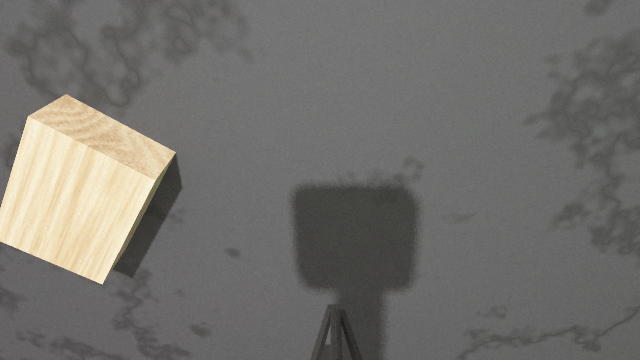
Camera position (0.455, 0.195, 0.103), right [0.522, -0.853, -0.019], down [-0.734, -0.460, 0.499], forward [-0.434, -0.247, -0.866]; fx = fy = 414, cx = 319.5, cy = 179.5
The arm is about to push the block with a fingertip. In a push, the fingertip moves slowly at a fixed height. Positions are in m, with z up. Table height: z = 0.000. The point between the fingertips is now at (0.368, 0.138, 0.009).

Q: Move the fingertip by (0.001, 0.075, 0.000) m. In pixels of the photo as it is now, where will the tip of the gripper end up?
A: (108, 209)

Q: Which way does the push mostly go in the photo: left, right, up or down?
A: left

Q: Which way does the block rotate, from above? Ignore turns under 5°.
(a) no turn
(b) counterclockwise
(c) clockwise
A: a

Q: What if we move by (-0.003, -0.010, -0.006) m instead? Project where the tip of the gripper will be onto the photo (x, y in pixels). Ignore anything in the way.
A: (355, 315)
